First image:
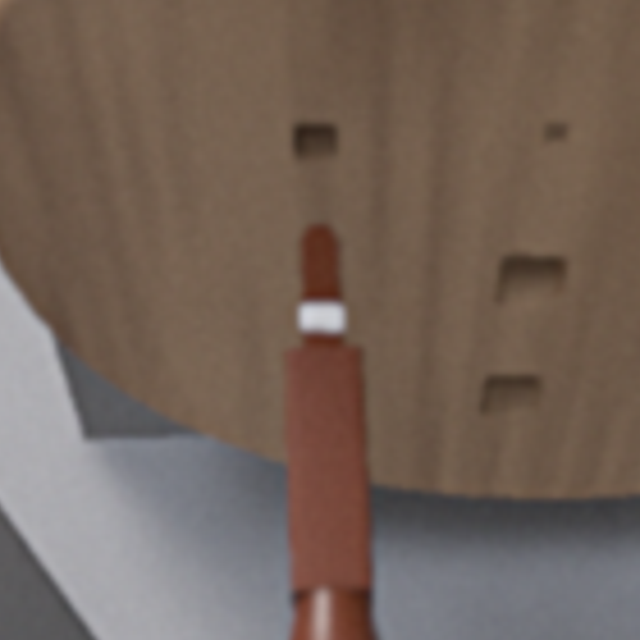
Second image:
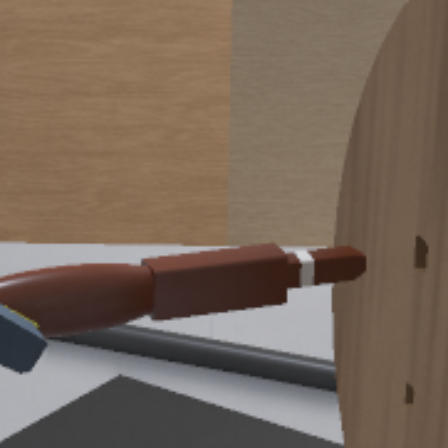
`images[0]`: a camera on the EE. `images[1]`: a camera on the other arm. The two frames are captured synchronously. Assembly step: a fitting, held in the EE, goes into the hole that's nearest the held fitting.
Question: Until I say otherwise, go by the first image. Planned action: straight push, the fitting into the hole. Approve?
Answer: Yes. It's lined up and straight, so slide it straight in.
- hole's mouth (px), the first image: (316, 142)
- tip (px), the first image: (319, 232)
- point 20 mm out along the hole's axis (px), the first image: (324, 378)
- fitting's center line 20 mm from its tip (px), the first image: (328, 484)
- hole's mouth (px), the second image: (420, 255)
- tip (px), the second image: (363, 262)
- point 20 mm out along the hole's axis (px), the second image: (275, 273)
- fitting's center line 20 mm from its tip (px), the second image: (215, 281)
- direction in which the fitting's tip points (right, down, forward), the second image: [0.95, -0.15, 0.28]
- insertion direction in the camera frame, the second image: [0.95, -0.15, 0.28]
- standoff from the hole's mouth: 8 mm
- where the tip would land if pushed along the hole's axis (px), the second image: (420, 255)
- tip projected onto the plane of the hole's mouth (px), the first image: (316, 142)

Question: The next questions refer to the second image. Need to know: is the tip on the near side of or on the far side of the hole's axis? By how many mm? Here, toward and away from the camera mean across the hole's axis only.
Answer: 0 mm
